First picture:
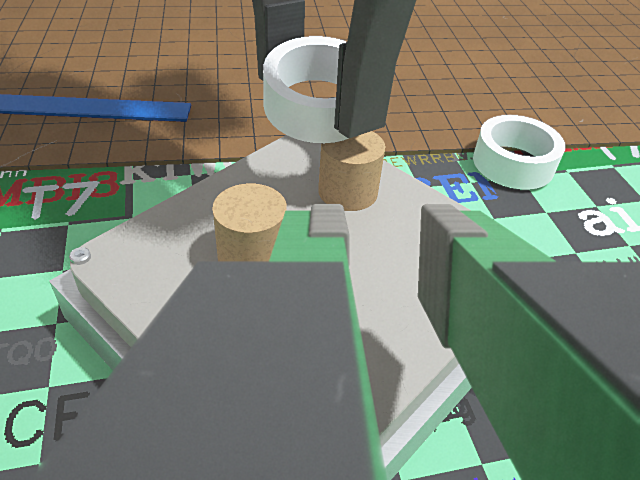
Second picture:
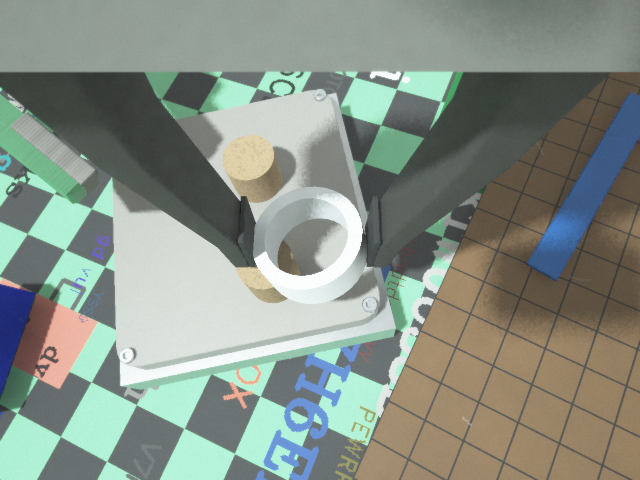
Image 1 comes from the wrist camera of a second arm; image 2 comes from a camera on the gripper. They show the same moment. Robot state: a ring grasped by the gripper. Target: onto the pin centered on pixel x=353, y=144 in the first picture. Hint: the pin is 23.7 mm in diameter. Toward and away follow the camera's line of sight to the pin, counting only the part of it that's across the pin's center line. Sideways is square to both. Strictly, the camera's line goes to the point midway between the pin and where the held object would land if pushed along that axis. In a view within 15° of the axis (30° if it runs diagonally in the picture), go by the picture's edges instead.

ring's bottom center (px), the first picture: (318, 106)
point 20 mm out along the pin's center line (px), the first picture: (358, 96)
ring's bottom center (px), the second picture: (315, 253)
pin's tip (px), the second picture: (264, 261)
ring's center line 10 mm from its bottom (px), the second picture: (309, 243)
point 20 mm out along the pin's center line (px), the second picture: (253, 243)
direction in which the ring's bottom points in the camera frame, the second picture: [0.21, 0.43, 0.88]
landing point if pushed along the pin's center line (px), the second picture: (316, 257)
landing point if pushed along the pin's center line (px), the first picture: (317, 117)
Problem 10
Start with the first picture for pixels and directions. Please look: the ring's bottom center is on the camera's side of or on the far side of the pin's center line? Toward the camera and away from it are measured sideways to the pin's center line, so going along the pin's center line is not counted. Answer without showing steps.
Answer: far side
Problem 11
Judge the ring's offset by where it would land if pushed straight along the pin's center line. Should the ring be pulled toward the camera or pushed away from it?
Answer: pulled
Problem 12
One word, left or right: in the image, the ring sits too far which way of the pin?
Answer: left
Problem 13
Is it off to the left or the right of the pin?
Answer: left
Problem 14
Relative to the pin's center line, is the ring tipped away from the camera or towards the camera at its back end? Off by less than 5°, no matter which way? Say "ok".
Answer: towards
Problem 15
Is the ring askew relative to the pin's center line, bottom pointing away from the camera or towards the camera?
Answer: away
